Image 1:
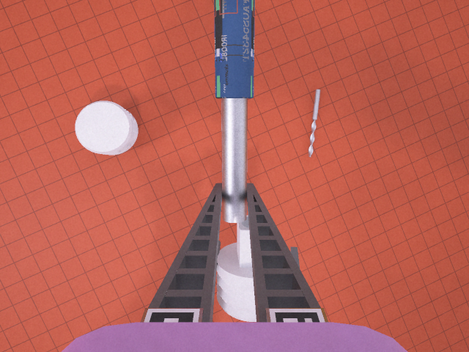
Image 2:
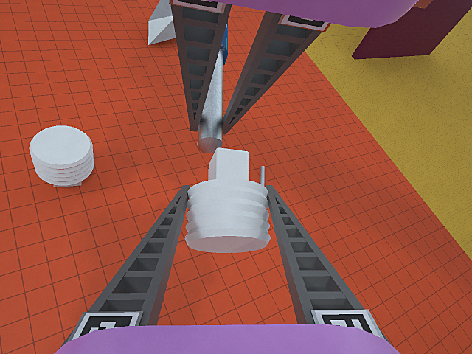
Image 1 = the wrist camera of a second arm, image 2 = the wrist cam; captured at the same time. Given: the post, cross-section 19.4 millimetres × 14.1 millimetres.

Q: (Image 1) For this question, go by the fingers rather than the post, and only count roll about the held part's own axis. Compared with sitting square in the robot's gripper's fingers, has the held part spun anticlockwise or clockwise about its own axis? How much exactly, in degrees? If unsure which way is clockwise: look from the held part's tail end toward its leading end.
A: Clockwise, 14.6°
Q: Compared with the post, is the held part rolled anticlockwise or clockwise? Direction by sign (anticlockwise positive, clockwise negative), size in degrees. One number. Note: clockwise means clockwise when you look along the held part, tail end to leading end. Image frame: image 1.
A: -3.5
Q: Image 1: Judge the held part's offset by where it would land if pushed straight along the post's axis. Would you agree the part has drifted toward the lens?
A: No
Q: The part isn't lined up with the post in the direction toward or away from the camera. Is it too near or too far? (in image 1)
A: Too far
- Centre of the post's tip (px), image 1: [234, 216]
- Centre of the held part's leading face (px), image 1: [253, 221]
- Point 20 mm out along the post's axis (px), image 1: [234, 248]
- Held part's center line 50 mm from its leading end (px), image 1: [252, 296]
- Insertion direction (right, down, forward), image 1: [0.00, -0.97, -0.23]
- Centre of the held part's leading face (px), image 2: [227, 158]
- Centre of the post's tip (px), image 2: [209, 145]
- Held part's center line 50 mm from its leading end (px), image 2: [227, 241]
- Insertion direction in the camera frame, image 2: [-0.01, -0.92, 0.40]
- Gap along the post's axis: 5 mm
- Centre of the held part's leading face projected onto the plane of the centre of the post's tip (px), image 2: [227, 151]
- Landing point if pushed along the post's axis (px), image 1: [254, 214]
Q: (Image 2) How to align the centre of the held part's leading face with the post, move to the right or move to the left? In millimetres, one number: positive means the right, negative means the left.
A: -11
